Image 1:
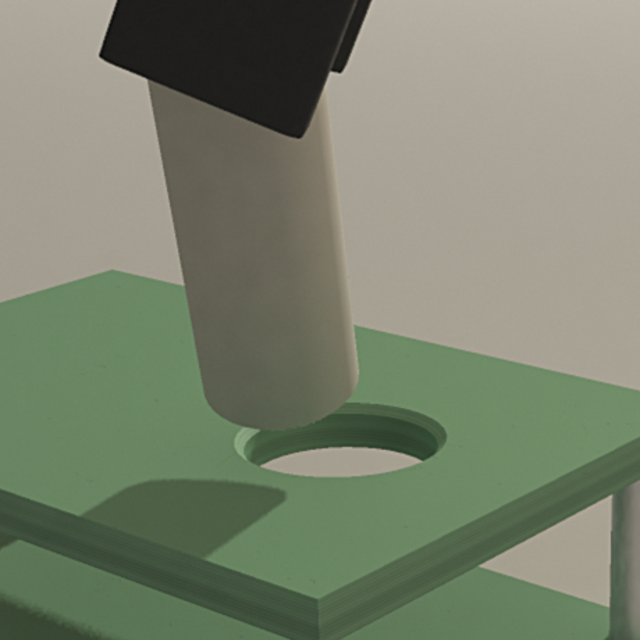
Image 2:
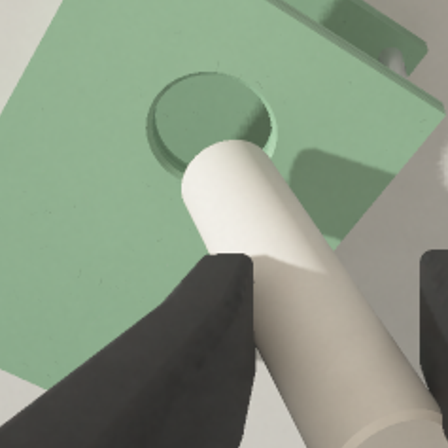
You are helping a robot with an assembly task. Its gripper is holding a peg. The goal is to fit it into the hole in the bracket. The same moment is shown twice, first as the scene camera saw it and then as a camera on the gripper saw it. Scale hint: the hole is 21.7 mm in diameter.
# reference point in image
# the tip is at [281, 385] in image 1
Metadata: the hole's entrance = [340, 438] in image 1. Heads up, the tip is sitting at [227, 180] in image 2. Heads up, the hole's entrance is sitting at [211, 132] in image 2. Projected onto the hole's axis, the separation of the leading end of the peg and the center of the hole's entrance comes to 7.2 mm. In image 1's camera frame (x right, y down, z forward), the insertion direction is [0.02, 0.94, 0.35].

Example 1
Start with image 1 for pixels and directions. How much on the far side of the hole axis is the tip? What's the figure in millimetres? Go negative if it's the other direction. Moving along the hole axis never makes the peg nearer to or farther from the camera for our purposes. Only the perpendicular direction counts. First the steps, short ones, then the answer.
Image 1: tip at [281, 385], hole at [340, 438]
Image 2: tip at [227, 180], hole at [211, 132]
Let g be the gap along the axis, d the offset away from image 1's camera, and s the offset to the right in image 1
s ≈ -6.2 mm
In image 1 it looks 6.0 mm out along the axis: 0.94 g + 0.35 d + 0.01 s = 6.0
In image 2 it looks 4.2 mm across the axis (right is positive): -0.93 d - 0.36 s = 4.2
Solving: g = 7.2 mm, d = -2.1 mm
Final answer: -2.1

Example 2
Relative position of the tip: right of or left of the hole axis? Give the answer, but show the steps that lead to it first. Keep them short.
Tip at [281, 385], hole at [340, 438]
Gap along the axis ≈ 7.2 mm
Pushed straight in, it lands at [284, 446]
Its miss has a component of 56.4 px left
Scale that way ≈ 9.06 px/mm
Offset = 56.4 / 9.06 = 6.2 mm
Final answer: Left

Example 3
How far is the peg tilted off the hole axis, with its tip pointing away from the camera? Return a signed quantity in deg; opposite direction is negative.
20

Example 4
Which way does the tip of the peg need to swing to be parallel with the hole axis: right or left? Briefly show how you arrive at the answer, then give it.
Tip at [281, 385]
30 mm back along its center line: [247, 150]
If it were straight, that would be at [270, 110]
The difference has a component of 22.7 px left
At about 9.92 px/mm, that's 22.7 / 9.92 = 2.3 mm
Its rear end leans asin(2.3 / 30) = 4° that way, so its tip points right
Final answer: Left

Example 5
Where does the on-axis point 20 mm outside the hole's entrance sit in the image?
[335, 263]

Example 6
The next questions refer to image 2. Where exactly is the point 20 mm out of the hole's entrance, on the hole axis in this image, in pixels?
[201, 189]

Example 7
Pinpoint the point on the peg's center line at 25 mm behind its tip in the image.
[272, 258]

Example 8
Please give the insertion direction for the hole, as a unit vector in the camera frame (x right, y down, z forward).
[0.00, -0.54, 0.84]

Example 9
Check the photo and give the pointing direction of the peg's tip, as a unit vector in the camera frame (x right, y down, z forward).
[-0.35, -0.52, 0.78]

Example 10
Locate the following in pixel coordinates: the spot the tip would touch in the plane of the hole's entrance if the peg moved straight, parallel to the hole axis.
[229, 160]
